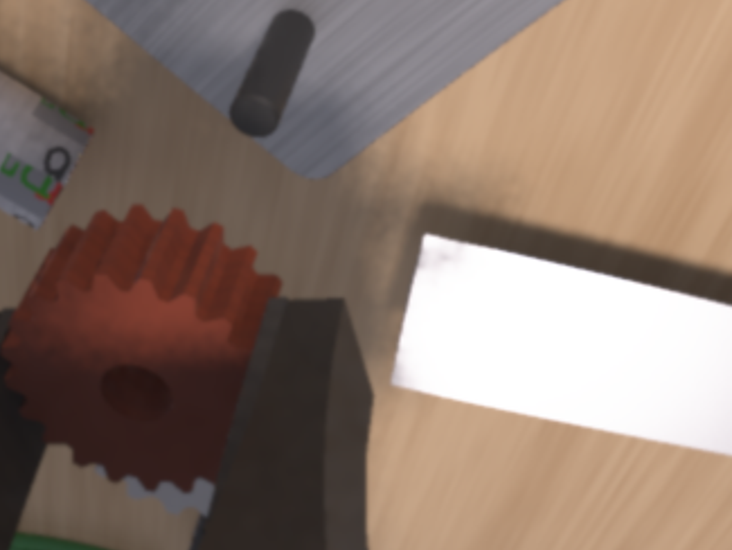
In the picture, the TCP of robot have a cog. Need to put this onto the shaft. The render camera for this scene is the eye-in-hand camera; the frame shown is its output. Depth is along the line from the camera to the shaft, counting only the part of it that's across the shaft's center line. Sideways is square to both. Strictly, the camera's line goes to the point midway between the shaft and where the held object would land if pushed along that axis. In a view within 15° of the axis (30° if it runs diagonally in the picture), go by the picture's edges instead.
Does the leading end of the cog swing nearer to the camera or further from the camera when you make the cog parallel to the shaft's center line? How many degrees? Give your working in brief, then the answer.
Leading end at [165, 319]
10 mm back along its center line: [141, 380]
If it were straight, that would be at [140, 386]
The difference has a component of 6.1 px nearer to the camera
At about 5.76 px/mm, that's 6.1 / 5.76 = 1.1 mm
Its back end leans asin(1.1 / 10) = 6° that way, so its leading end points further from the camera
Answer: nearer, 6 degrees
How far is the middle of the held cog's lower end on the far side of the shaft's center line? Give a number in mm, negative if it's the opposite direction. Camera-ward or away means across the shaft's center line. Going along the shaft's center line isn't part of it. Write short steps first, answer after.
Leading end at [165, 319], shaft at [253, 118]
Gap along the axis ≈ 40.2 mm
Pushed straight on, it lands at [250, 110]
Its miss has a component of 6.3 px nearer to the camera
Scale that way ≈ 5.74 px/mm
Offset = 6.3 / 5.74 = 1.1 mm
Answer: -1.1
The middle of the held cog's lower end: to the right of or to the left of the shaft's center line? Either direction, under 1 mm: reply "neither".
neither
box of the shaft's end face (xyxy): [231, 100, 275, 136]
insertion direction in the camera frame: [0.00, -0.73, 0.68]
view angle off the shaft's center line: 38 degrees
